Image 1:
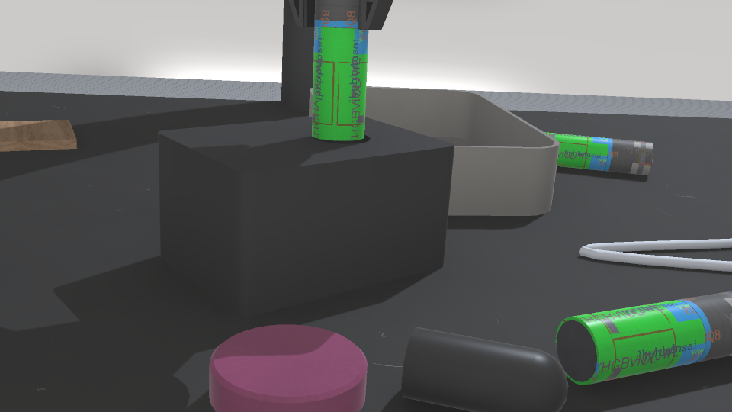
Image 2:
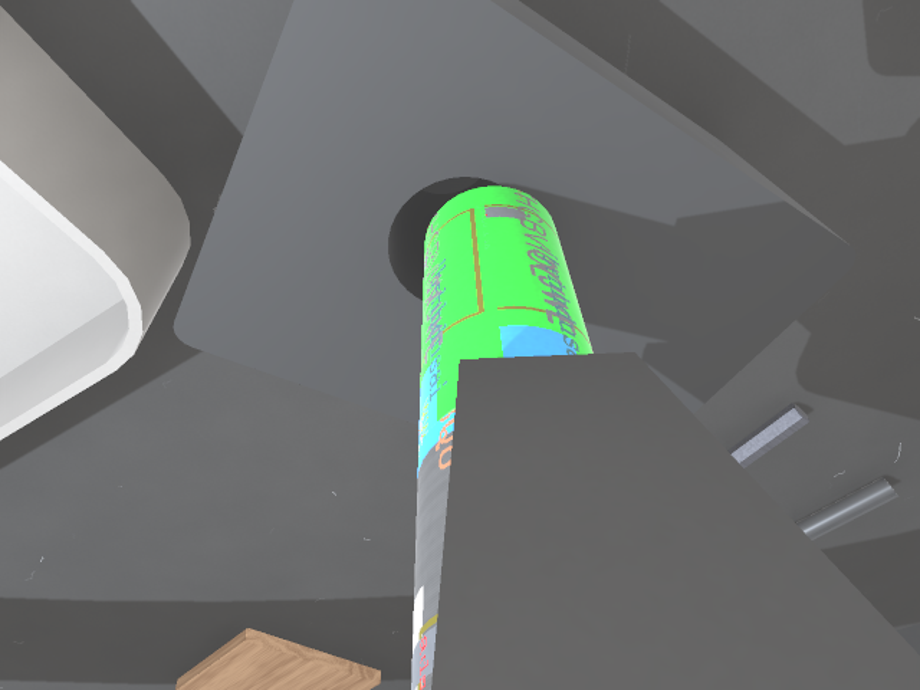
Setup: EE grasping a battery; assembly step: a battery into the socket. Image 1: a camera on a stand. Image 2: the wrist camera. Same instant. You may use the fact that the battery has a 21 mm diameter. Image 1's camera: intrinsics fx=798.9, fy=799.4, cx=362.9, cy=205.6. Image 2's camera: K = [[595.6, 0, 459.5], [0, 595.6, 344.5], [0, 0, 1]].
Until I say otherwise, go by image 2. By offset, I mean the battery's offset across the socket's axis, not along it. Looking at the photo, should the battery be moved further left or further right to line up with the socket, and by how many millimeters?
Further left, 4.5 mm

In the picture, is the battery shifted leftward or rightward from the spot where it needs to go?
It's shifted rightward.

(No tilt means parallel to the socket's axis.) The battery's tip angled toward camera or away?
toward

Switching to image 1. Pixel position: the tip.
(338, 137)

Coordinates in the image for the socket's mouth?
(341, 137)

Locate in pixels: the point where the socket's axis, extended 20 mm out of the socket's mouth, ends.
(343, 87)

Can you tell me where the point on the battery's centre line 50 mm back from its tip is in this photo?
(342, 8)

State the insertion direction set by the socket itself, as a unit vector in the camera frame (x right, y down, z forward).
[-0.06, 0.95, 0.30]

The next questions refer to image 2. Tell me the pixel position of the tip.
(490, 246)

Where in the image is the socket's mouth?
(462, 248)

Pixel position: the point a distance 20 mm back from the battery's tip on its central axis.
(500, 324)

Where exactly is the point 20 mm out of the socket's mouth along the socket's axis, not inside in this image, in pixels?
(475, 320)

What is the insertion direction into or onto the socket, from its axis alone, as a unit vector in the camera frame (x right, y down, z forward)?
[-0.09, -0.62, 0.78]

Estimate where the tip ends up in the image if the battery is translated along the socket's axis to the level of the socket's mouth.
(490, 243)

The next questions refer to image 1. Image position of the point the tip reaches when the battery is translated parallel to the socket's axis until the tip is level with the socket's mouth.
(337, 139)
